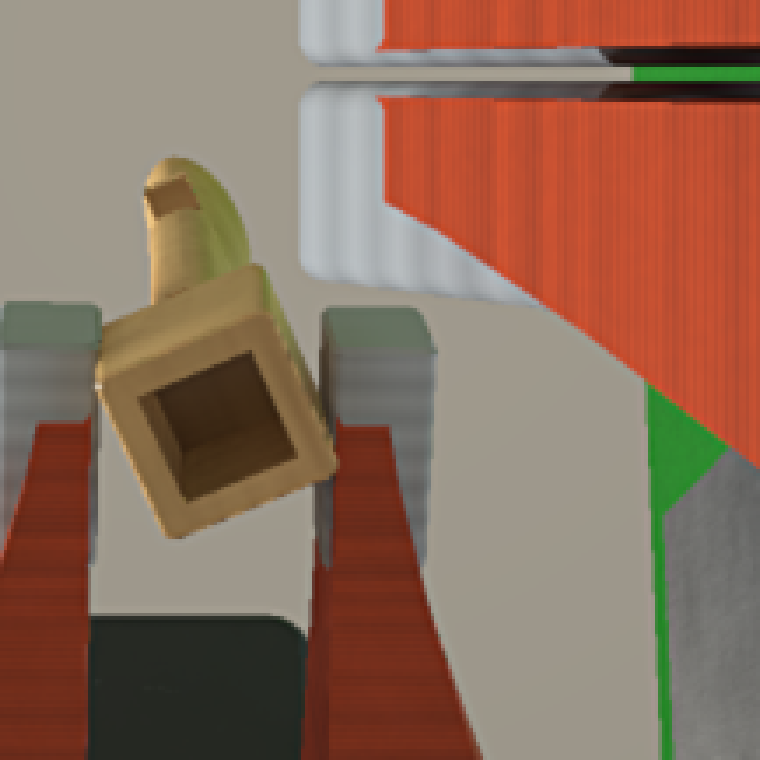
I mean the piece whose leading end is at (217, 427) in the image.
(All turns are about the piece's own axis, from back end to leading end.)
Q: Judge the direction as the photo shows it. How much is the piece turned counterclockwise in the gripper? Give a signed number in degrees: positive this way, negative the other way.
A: 24.6
